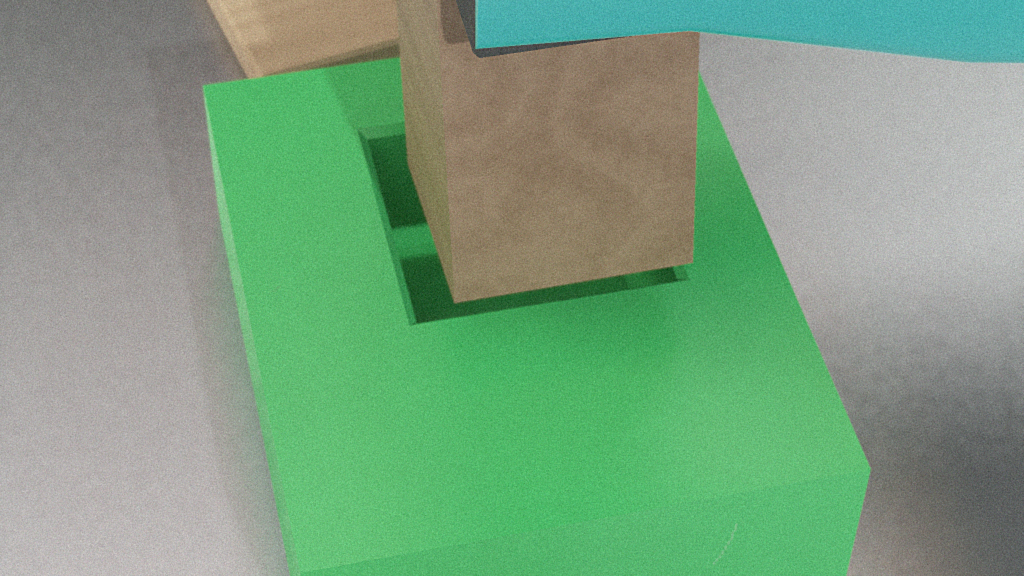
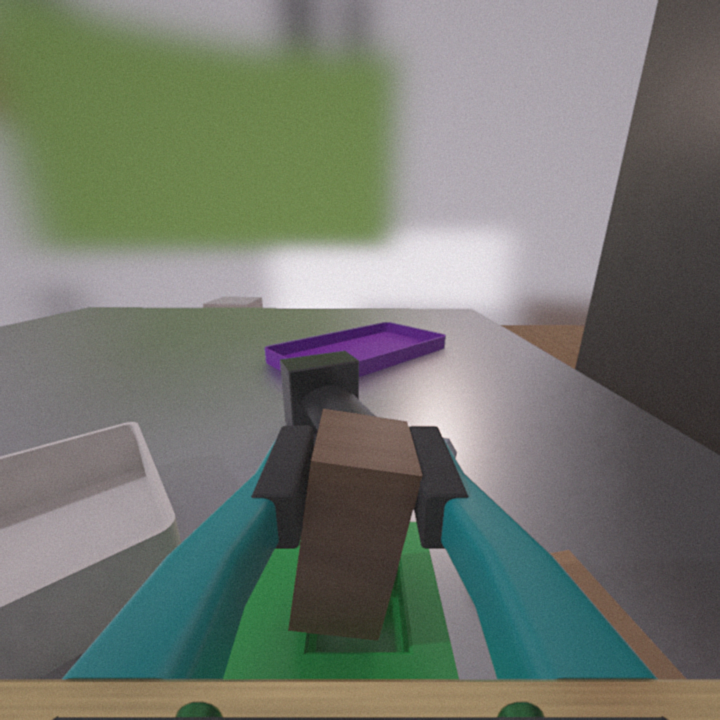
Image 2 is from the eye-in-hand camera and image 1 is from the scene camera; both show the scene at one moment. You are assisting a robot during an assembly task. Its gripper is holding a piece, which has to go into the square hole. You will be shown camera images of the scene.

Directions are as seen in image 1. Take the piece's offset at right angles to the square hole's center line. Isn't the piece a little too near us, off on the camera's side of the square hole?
Yes
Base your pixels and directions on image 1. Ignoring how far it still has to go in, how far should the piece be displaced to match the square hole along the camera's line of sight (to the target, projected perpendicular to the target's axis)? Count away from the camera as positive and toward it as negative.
+7 mm
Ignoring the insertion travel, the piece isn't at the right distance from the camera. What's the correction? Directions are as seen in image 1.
Move it farther from the camera.
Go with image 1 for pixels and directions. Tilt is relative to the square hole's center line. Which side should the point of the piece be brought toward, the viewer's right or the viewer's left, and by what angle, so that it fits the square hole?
The viewer's left, 2.8°
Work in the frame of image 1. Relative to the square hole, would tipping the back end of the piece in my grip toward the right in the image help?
Yes
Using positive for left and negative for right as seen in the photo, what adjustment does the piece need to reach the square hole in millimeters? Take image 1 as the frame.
+3 mm
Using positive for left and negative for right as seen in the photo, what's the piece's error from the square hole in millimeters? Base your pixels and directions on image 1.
-3 mm
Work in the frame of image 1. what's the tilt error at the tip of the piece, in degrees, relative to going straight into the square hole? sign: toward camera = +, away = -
+8.9°
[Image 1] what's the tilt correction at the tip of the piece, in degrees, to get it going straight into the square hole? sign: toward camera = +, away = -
-8.9°
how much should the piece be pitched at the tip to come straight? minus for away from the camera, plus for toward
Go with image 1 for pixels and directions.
-8.9°
